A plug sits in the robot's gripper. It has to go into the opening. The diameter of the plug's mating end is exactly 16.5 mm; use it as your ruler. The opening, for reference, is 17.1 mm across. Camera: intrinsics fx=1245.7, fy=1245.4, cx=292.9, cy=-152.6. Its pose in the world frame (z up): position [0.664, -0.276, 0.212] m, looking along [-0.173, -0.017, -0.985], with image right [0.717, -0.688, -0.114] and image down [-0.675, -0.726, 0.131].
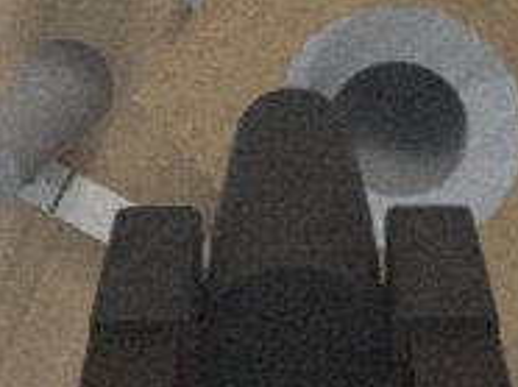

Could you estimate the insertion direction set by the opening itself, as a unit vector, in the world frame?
[0.00, 0.00, -1.00]

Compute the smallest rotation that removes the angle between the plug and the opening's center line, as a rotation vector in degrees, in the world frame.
[-10, 1, 0]

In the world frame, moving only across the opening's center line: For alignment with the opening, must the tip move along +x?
Yes

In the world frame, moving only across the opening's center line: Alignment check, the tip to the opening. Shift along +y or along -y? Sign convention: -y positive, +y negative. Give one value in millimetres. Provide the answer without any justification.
8.6

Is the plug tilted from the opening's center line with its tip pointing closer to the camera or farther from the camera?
Closer

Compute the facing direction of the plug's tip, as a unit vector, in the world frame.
[0.01, 0.18, -0.98]

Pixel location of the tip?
[292, 139]

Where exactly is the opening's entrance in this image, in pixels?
[398, 129]

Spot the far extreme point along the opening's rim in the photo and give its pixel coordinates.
[384, 195]

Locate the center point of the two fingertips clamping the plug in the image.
[294, 311]

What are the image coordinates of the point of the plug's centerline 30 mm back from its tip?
[294, 296]

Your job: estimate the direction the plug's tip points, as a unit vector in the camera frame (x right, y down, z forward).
[0.00, -0.26, 0.96]

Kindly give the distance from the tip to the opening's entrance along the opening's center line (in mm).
5.7 mm

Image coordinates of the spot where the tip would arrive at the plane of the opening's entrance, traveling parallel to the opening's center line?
[298, 123]
